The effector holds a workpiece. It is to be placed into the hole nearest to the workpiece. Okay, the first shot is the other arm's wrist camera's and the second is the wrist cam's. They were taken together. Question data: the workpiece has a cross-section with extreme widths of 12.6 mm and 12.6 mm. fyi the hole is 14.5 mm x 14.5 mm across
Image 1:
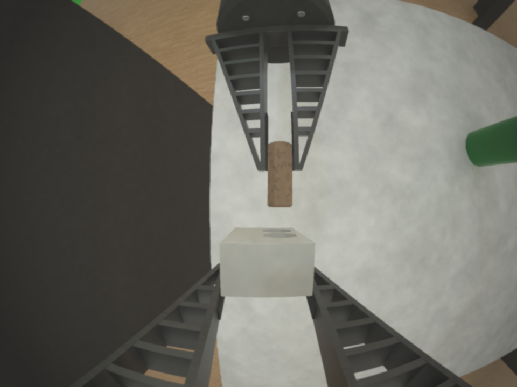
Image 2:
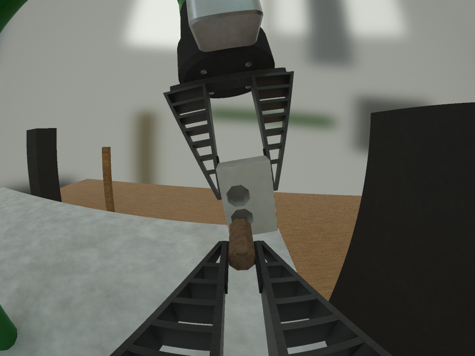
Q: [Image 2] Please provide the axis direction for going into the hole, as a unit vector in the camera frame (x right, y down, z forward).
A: [-0.01, -0.26, 0.96]
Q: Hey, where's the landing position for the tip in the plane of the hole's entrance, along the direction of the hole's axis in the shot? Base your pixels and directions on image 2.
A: (239, 218)
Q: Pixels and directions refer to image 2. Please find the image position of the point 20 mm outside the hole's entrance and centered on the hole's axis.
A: (243, 234)
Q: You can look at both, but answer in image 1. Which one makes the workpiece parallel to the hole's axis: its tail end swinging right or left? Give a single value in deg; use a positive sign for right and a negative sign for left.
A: 0
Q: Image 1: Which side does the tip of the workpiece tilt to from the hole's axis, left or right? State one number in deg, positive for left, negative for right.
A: 0
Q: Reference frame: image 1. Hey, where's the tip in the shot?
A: (280, 207)
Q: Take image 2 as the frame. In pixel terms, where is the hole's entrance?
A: (242, 218)
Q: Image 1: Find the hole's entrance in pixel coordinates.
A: (276, 230)
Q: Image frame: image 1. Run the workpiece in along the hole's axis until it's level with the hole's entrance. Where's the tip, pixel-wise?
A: (279, 230)
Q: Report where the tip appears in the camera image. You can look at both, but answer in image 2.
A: (240, 227)
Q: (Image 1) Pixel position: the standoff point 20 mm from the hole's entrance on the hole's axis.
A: (276, 192)
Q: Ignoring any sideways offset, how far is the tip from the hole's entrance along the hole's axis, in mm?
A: 12.3 mm
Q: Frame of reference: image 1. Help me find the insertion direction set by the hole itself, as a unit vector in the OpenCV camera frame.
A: [-0.01, 1.00, -0.05]
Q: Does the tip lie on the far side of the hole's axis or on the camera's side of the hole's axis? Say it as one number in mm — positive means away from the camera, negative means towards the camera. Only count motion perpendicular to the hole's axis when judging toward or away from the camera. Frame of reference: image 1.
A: -0.8
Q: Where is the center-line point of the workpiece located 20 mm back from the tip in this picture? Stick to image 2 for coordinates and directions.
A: (241, 245)
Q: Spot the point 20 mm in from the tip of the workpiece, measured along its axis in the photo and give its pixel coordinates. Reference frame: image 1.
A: (280, 168)
